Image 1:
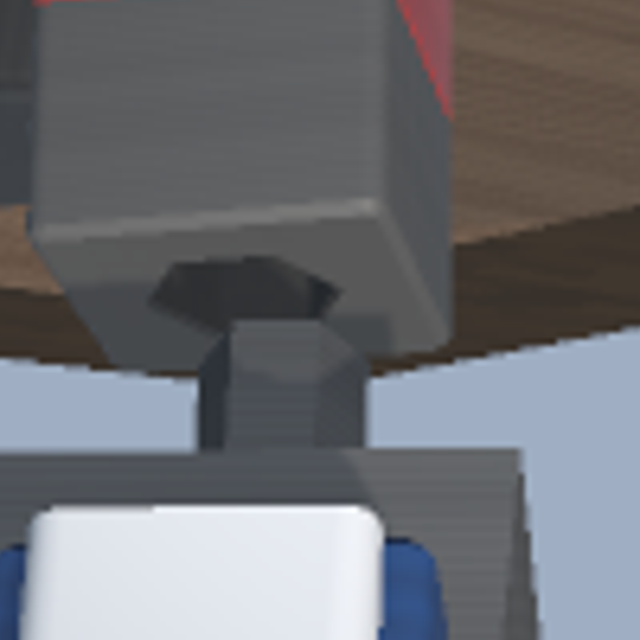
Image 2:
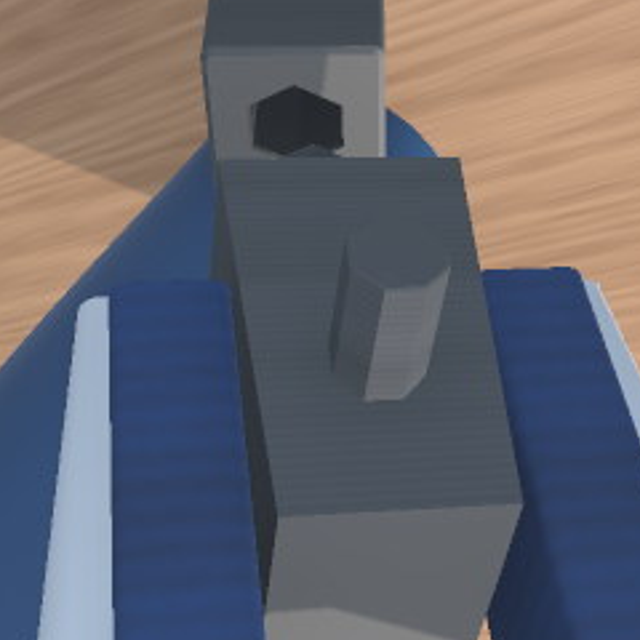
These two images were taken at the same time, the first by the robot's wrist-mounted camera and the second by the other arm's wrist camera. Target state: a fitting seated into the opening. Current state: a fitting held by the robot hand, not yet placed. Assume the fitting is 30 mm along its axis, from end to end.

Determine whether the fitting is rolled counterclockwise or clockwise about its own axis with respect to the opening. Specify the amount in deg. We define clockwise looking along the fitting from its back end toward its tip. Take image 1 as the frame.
clockwise, 7 deg
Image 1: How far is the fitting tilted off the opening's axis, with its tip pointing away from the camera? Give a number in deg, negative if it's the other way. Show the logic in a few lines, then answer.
If it were straight, the fitting would be seen about 65° from end-on
It's seen about 57° from end-on
Its back end leans 65 - 57 = 8° toward the camera, so its tip points away from the camera
=> 8
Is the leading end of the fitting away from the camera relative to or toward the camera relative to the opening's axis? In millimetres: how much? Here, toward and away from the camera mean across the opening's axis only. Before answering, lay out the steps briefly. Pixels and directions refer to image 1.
Image 1: tip at [284, 359], opening at [244, 298]
Image 2: tip at [309, 176], opening at [295, 126]
Let g be the gap along the axis, d the offset away from image 1's camera, and s the offset to the right in image 1
s ≈ 1.4 mm
In image 1 it looks 2.0 mm out along the axis: 0.9 g + 0.43 d = 2.0
In image 2 it looks 1.1 mm across the axis (right is positive): -0.98 d - 0.18 s = 1.1
Solving: g = 2.9 mm, d = -1.4 mm
=> toward, 1.4 mm
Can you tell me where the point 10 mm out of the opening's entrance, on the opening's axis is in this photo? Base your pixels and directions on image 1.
[239, 563]
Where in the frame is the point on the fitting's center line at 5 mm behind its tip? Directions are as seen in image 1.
[278, 483]
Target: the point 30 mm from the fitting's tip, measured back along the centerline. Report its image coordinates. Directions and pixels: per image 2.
[381, 590]
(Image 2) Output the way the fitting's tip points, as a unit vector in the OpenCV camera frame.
[-0.14, -0.67, 0.73]
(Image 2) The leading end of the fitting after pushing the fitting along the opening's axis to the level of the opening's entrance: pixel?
[310, 146]
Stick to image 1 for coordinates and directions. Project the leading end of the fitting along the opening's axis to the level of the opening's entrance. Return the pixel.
[286, 283]
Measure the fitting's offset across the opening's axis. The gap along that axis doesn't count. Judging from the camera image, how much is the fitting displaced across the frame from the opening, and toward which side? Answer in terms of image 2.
1.0 mm toward the right
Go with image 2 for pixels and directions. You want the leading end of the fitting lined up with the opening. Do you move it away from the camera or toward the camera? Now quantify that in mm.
toward, 1.7 mm
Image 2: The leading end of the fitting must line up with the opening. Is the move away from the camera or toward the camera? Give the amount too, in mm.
toward, 1.7 mm
